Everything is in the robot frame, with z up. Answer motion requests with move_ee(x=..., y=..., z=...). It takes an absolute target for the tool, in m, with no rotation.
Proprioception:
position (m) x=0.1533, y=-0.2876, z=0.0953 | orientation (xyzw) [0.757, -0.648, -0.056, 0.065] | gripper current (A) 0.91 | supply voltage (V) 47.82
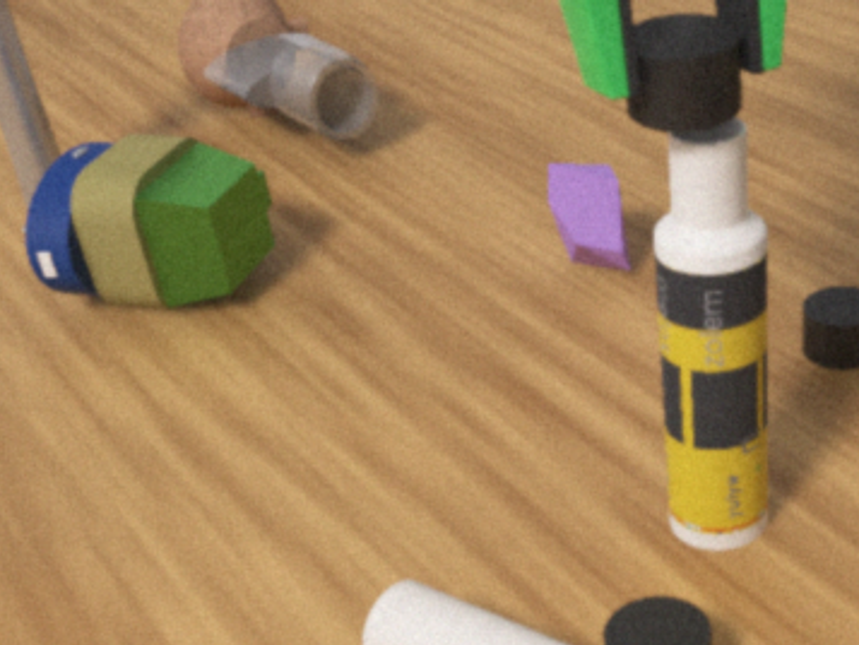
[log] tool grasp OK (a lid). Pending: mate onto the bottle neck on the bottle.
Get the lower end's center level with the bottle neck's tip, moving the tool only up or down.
move_ee(x=0.1533, y=-0.2876, z=0.0909)

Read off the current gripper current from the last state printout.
0.91 A
